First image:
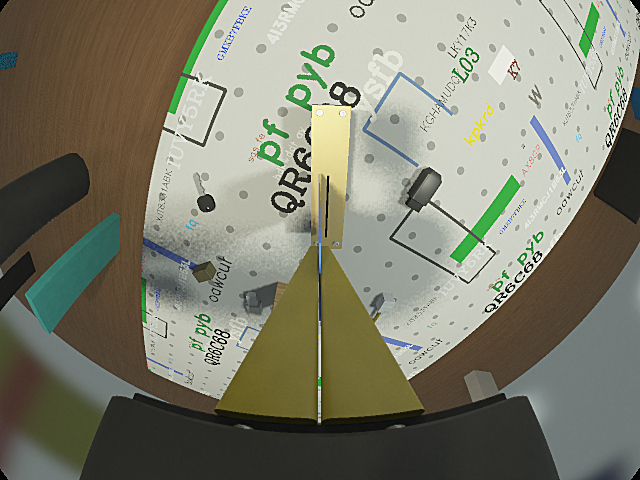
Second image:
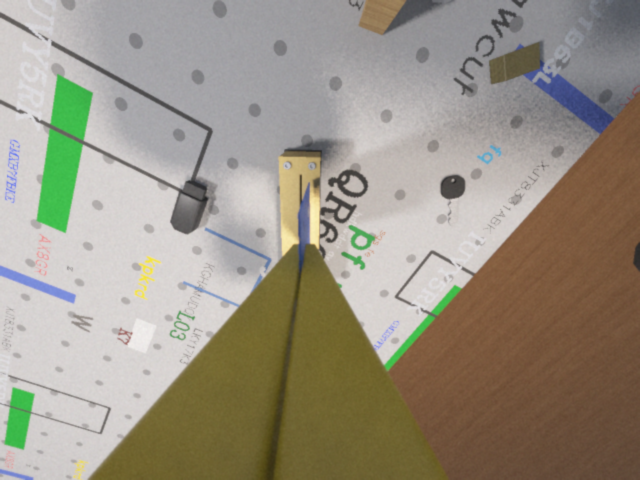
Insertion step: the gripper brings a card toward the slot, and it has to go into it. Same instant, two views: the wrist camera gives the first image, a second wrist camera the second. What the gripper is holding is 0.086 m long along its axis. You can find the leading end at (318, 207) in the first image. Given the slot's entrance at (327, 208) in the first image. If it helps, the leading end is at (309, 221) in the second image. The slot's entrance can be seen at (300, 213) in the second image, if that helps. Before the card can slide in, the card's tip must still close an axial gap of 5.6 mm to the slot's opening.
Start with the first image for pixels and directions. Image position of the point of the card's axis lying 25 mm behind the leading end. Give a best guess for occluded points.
(319, 223)
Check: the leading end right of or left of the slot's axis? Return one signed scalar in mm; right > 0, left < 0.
-6
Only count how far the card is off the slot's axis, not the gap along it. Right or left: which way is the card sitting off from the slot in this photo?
left
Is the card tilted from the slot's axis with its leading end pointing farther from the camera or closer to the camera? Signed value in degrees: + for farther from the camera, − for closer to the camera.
-3
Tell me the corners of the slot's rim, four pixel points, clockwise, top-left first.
(327, 176), (329, 176), (326, 237), (324, 237)
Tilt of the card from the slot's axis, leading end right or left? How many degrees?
0°
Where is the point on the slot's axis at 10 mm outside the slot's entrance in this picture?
(327, 213)
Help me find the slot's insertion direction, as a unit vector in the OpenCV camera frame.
[0.00, -0.52, 0.85]
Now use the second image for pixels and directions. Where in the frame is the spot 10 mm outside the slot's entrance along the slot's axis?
(299, 218)
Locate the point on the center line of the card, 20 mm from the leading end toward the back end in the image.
(308, 229)
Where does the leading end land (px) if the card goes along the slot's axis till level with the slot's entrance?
(310, 218)
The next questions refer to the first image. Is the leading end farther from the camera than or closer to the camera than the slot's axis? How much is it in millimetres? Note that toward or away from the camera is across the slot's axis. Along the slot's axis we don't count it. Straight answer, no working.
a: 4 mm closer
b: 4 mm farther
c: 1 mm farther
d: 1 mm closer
a
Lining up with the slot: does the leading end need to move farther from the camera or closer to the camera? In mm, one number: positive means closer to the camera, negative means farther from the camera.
-4
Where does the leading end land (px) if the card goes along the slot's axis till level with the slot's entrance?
(318, 204)
